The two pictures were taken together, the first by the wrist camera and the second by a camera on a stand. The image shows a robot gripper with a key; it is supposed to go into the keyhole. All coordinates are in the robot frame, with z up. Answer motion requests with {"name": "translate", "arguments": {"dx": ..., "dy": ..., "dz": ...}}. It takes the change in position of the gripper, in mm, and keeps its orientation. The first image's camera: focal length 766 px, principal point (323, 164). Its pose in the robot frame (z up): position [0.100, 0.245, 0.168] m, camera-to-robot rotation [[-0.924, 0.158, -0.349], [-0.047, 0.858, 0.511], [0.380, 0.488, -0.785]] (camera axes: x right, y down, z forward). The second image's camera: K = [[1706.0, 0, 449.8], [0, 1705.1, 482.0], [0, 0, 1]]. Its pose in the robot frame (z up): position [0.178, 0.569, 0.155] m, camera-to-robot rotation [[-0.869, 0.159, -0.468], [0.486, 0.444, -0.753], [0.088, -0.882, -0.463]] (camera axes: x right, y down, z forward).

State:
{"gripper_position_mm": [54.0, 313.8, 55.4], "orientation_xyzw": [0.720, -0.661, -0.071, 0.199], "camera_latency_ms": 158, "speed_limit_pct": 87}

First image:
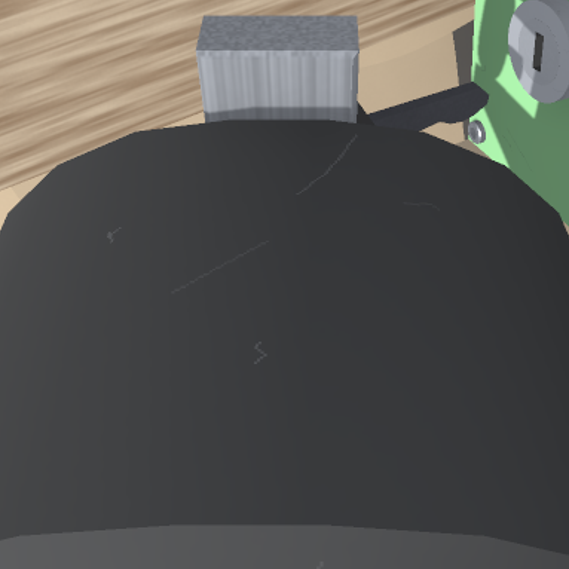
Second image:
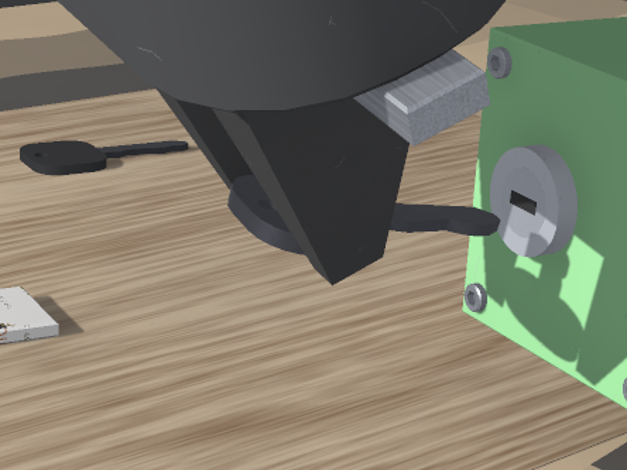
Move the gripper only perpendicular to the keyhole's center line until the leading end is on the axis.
{"name": "translate", "arguments": {"dx": 0.8, "dy": -7.0, "dz": 0.1}}
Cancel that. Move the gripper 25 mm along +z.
{"name": "translate", "arguments": {"dx": 0.0, "dy": 0.0, "dz": 25.0}}
